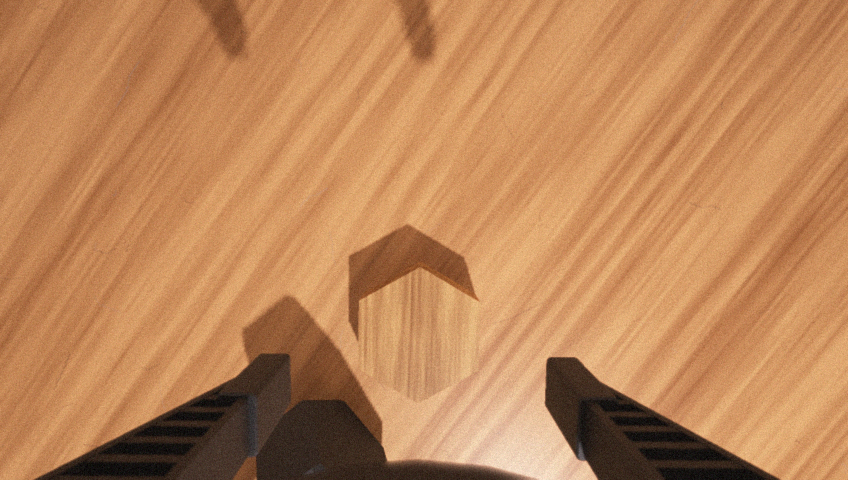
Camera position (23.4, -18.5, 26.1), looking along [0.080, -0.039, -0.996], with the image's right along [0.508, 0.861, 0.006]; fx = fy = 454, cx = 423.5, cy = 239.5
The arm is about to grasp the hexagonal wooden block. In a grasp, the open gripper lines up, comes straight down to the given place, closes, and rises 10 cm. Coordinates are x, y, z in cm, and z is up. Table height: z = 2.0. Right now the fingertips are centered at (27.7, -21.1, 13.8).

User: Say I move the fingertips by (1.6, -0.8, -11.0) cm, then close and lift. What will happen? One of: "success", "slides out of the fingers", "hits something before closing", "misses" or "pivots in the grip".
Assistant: success
